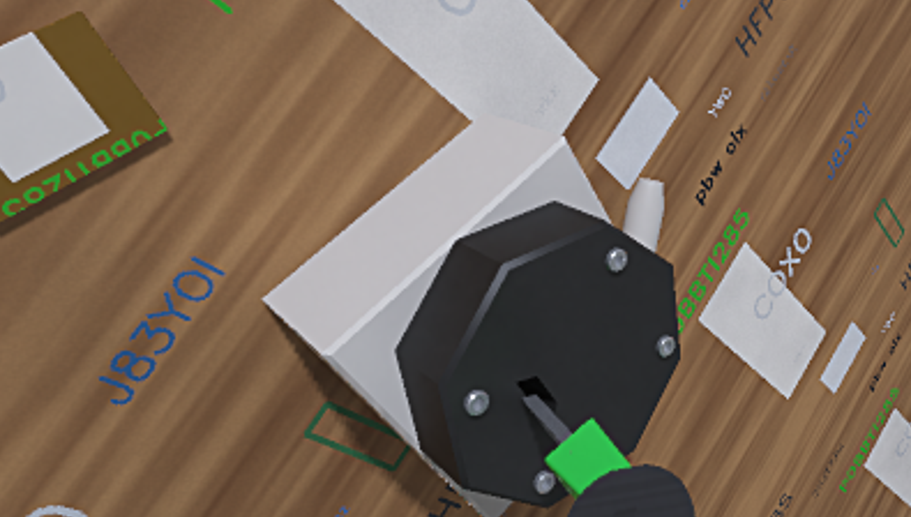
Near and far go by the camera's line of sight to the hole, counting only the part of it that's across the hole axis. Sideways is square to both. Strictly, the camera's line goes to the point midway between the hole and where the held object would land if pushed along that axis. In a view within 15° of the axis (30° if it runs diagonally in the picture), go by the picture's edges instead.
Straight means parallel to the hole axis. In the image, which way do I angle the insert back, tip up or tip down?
Tip down
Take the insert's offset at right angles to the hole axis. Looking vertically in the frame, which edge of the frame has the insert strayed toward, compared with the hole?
The bottom edge
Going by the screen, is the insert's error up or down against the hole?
The error is down on the screen.
